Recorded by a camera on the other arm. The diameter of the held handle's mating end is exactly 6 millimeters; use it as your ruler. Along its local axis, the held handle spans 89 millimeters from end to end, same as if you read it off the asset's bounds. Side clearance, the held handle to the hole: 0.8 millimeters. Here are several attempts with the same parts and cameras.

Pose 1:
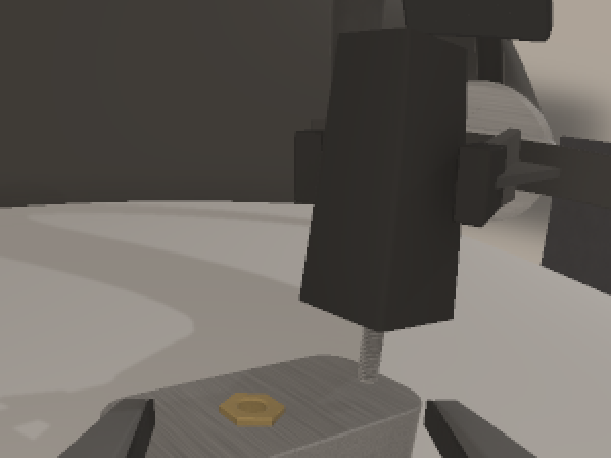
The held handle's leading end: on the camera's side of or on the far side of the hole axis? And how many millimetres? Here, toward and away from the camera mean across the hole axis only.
13.7 mm to the far side

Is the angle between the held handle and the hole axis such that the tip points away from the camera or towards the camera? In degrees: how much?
0°
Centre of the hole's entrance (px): (252, 404)
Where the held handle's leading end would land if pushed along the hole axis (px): (364, 394)
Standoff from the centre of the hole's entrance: 4.7 mm

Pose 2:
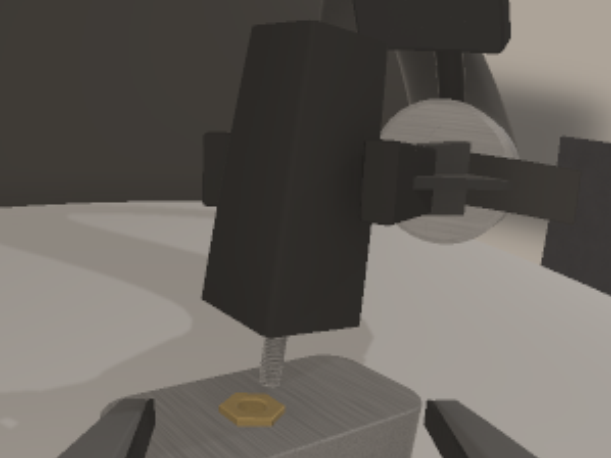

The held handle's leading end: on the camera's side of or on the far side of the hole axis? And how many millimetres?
7.7 mm to the far side

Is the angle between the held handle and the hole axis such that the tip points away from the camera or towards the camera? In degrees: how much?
1° away
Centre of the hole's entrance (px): (252, 404)
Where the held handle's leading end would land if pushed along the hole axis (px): (268, 393)
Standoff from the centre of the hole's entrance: 3.1 mm

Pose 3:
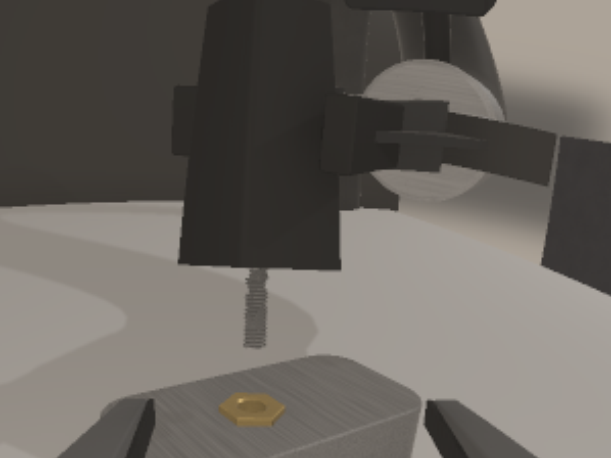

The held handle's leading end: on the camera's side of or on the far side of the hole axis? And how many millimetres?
3.2 mm to the far side

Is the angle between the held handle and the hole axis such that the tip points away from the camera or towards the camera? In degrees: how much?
12° towards
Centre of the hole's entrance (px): (252, 404)
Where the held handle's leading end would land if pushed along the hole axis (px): (251, 399)
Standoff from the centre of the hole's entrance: 14.3 mm

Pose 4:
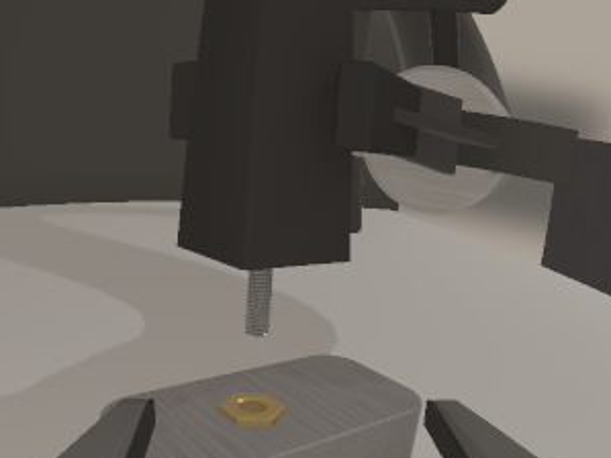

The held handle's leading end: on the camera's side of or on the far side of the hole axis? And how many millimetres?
0.0 mm

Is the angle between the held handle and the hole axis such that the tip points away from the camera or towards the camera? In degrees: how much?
0°
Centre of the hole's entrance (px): (252, 404)
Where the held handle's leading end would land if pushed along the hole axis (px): (252, 404)
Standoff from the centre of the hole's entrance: 19.2 mm

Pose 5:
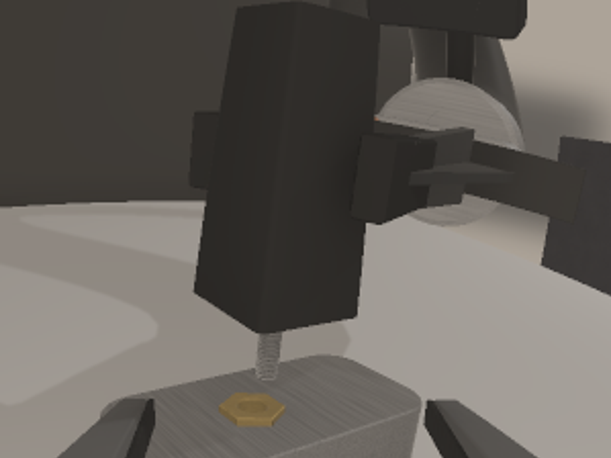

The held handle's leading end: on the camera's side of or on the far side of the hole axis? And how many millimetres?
5.0 mm to the far side

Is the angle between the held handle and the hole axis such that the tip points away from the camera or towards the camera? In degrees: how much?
4° away
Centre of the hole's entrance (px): (252, 404)
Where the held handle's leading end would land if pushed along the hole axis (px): (264, 397)
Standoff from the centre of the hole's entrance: 6.2 mm

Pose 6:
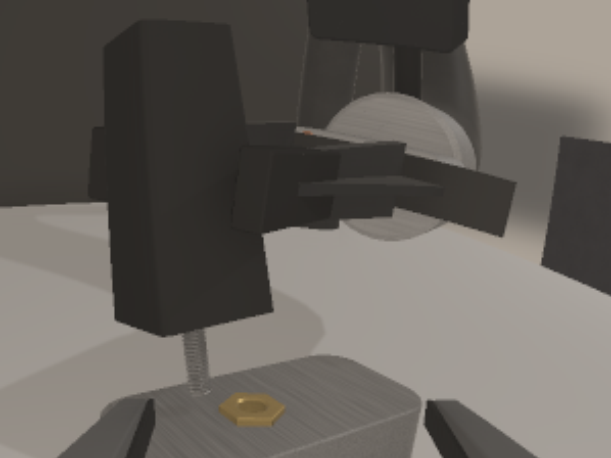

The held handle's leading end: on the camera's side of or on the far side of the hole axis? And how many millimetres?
1.4 mm to the far side

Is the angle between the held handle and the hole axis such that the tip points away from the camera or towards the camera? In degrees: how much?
5° towards
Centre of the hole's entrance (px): (252, 404)
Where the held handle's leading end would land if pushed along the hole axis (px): (200, 400)
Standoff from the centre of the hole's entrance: 2.4 mm

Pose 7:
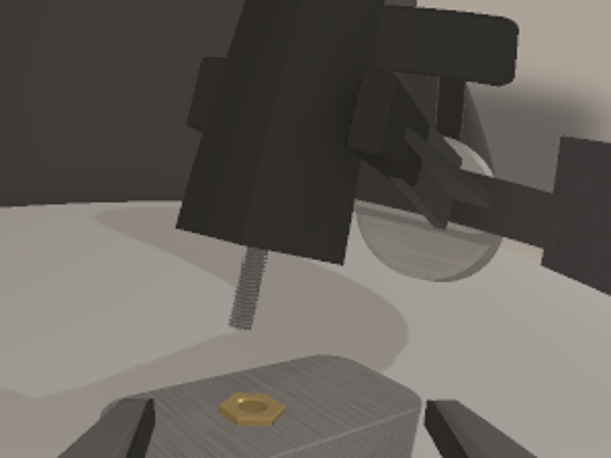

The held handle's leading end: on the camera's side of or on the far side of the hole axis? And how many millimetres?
1.6 mm to the camera's side

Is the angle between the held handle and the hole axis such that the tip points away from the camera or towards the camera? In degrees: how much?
8° towards
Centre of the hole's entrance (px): (252, 404)
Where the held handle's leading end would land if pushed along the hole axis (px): (236, 406)
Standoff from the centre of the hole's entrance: 20.9 mm

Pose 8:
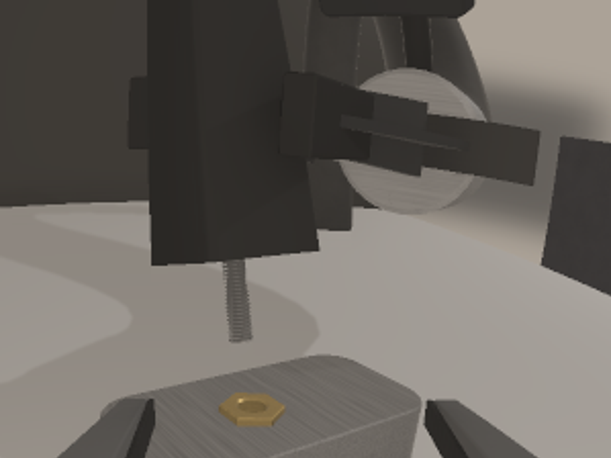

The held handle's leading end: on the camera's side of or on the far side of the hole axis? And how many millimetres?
1.5 mm to the camera's side

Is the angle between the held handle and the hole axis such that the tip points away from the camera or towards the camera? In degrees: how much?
10° towards
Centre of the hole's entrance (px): (252, 404)
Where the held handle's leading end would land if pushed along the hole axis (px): (238, 406)
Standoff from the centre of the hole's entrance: 17.5 mm
